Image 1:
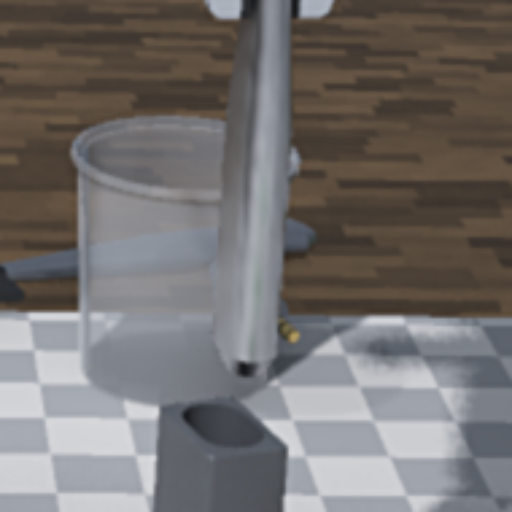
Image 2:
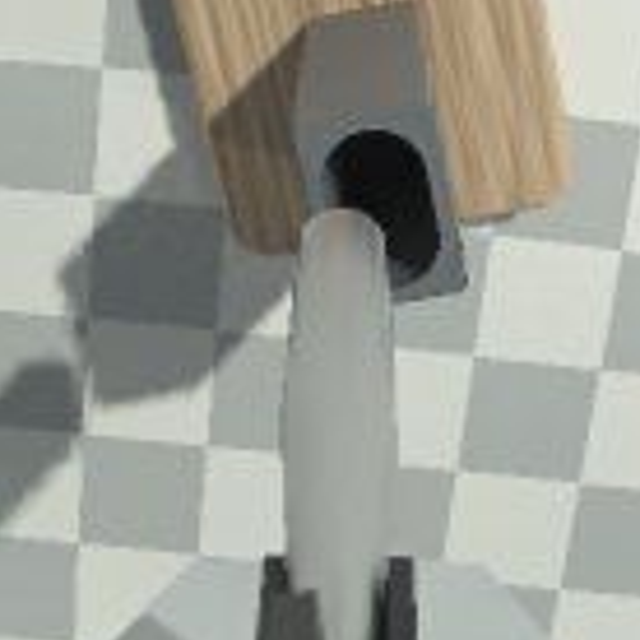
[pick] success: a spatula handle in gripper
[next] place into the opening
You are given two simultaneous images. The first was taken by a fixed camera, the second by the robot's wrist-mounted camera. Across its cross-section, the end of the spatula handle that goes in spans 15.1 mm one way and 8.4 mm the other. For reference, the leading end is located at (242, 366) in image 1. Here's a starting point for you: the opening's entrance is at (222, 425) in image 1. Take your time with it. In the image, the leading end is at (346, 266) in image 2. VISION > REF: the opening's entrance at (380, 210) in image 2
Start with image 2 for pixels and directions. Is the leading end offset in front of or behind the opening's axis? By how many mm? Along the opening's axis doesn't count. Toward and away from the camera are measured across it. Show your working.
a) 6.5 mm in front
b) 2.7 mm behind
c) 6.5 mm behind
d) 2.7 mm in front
Image 2: leading end at (346, 266), opening at (380, 210)
Image 1: leading end at (242, 366), opening at (222, 425)
Let g be the gap along the axis, d the offset away from image 2's camera, and s the offset to the right in image 2
s ≈ -3.5 mm
In image 2 it looks 5.5 mm out along the axis: 0.32 g + 0.95 d + 0.03 s = 5.5
In image 1 it looks 10.1 mm out along the axis: 0.91 g + 0.4 d - 0.11 s = 10.1
Solving: g = 9.5 mm, d = 2.7 mm
So: b
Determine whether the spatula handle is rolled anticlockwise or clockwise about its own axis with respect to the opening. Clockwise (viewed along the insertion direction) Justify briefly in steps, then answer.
Across its leading end, its midline runs from (320, 269) to (371, 263)
Matched to the opening, that would run from (321, 271) to (371, 261)
So it's rolled about 4° clockwise
So: Clockwise
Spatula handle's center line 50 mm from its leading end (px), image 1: (261, 86)
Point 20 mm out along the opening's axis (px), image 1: (229, 316)
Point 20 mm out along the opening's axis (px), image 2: (382, 278)
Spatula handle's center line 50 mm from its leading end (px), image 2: (340, 502)
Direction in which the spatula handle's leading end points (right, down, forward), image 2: [0.00, -0.48, 0.88]
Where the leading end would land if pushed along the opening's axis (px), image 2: (347, 234)
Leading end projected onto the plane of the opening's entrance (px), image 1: (239, 418)
